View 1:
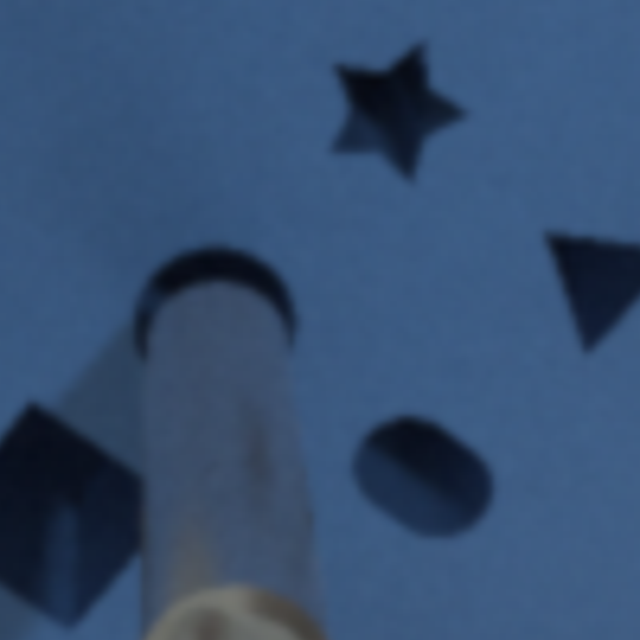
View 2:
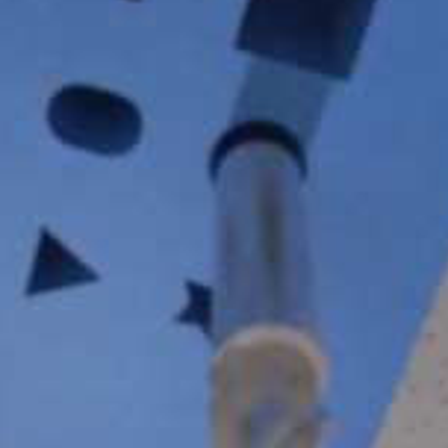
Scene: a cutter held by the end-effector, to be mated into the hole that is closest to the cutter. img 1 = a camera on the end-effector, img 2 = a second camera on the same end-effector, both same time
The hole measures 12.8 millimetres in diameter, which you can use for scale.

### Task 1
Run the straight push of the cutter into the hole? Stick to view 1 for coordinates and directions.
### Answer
Yes. It's lined up and straight, so slide it straight in.
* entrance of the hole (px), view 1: [214, 324]
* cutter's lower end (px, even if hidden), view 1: [216, 344]
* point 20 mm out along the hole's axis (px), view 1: [220, 427]
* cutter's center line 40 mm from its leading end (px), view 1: [231, 592]
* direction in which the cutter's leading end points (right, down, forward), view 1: [-0.01, -0.44, 0.90]
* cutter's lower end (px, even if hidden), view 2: [258, 179]
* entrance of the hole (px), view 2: [258, 166]
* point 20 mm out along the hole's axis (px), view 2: [261, 228]
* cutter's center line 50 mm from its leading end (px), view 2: [269, 380]
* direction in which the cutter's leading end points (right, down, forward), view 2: [-0.01, -0.45, 0.89]
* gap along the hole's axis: 4.5 mm
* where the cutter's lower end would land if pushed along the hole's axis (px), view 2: [257, 167]
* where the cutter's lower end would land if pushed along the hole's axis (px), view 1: [215, 323]
